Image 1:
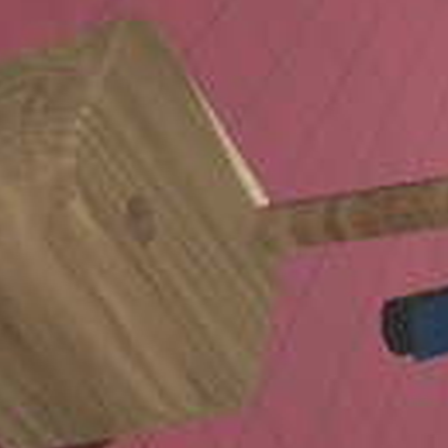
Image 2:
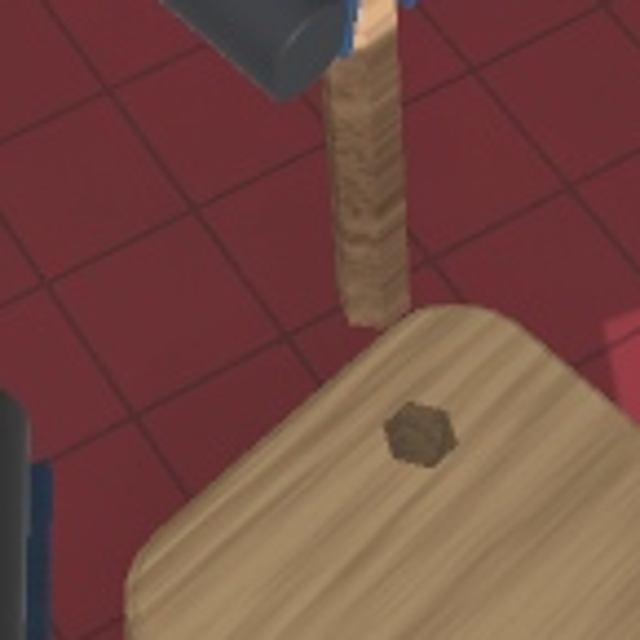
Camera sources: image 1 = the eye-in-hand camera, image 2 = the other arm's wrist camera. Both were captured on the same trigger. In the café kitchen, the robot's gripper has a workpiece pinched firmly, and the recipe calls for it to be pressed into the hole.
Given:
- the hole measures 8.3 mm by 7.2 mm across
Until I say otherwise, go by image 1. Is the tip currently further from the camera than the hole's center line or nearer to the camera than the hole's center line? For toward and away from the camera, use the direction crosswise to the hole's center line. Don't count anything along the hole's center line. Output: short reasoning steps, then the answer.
Image 1: tip at [264, 228], hole at [141, 219]
Image 2: tip at [374, 302], hole at [420, 434]
Let g be the gap along the axis, d the offset away from image 1's camera, and s the offset downward in image 1
s ≈ 6.0 mm
In image 1 it looks 16.4 mm out along the axis: 0.87 g + 0.5 d - 0.01 s = 16.4
In image 2 it looks 11.7 mm out along the axis: 0.47 g - 0.81 d - 0.34 s = 11.7
Solving: g = 21.5 mm, d = -4.5 mm
Answer: Nearer
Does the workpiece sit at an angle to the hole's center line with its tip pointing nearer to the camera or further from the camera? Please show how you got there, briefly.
If it were straight, the workpiece would be seen about 65° from end-on
It's seen about 56° from end-on
Its tail end leans 65 - 56 = 9° nearer to the camera, so its tip points further from the camera
Answer: Further
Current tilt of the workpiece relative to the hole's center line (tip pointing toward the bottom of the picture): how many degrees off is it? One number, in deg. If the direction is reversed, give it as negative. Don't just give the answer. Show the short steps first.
Tip at [264, 228]
20 mm back along its center line: [386, 210]
If it were straight, that would be at [391, 193]
The difference has a component of 14.7 px toward the bottom of the picture
At about 7.37 px/mm, that's 14.7 / 7.37 = 2.0 mm
Its tail end leans asin(2.0 / 20) = 6° that way, so its tip points toward the top of the picture
Answer: -6
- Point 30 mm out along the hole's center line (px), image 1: [317, 170]
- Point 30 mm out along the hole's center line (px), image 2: [452, 287]
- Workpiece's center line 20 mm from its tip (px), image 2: [365, 168]
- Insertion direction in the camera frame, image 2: [-0.02, 0.54, 0.84]
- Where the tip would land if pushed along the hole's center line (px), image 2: [357, 405]
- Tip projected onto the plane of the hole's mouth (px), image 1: [138, 262]
